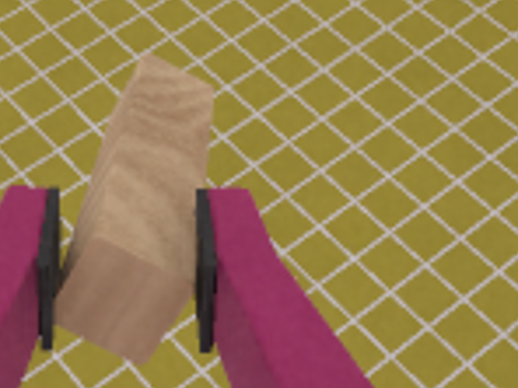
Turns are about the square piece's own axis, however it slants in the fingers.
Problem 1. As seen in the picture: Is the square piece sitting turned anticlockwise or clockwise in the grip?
Clockwise
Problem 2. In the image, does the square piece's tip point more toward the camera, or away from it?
Away
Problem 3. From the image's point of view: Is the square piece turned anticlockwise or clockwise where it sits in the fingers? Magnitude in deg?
27.0° clockwise
